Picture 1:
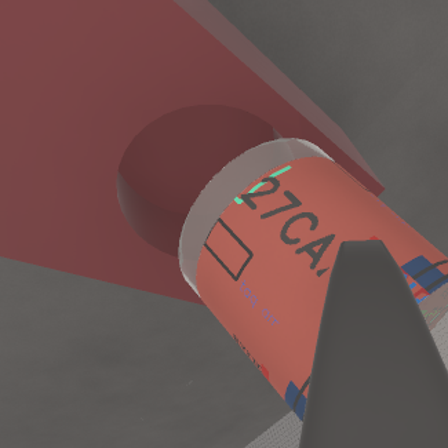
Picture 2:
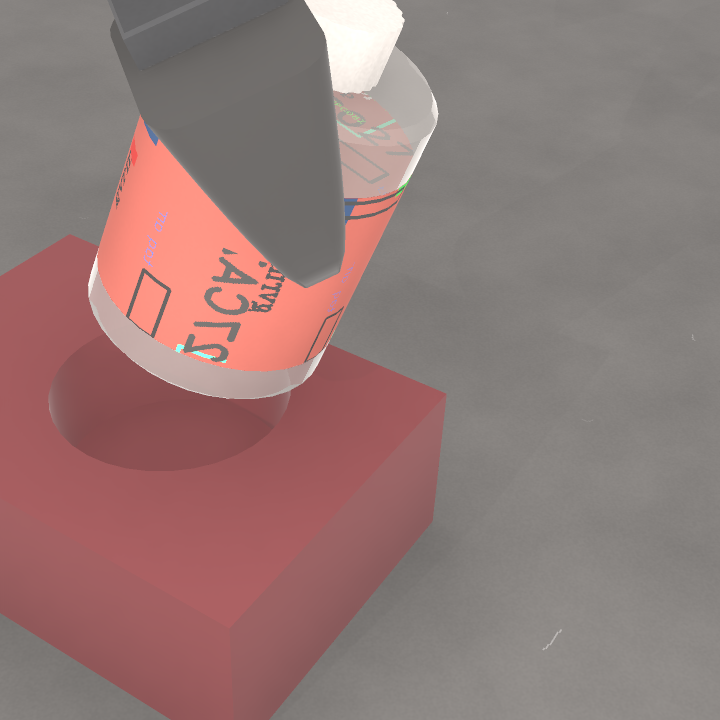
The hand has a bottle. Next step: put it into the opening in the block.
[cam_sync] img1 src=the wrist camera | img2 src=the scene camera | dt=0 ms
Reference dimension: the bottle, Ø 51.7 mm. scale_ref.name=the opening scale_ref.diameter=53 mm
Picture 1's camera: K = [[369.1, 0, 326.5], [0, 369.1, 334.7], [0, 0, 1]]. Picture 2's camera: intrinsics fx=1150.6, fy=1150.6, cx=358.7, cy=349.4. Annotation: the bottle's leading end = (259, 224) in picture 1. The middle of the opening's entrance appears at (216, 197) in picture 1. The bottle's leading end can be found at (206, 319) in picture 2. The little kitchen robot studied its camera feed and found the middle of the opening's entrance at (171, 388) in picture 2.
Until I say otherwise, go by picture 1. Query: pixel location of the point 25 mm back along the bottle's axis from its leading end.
(316, 282)

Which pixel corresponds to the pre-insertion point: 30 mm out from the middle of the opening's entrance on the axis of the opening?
(242, 267)

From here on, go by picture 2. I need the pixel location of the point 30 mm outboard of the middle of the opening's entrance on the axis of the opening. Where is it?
(162, 276)

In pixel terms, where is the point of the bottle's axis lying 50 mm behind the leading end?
(284, 124)

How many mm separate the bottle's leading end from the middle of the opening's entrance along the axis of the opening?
17.1 mm

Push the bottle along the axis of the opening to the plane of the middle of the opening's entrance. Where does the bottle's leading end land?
(209, 380)

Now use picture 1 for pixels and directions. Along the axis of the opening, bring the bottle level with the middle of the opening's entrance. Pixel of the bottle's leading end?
(243, 187)

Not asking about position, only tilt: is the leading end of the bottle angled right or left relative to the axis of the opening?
Left

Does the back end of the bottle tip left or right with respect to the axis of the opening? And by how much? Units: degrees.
Right, 18°

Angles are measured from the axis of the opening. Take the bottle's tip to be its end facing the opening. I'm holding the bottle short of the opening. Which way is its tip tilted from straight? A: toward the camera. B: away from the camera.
A

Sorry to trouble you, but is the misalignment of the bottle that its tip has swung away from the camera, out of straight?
No

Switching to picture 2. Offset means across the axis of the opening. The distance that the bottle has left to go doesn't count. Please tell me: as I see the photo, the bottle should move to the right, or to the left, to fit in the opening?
To the left
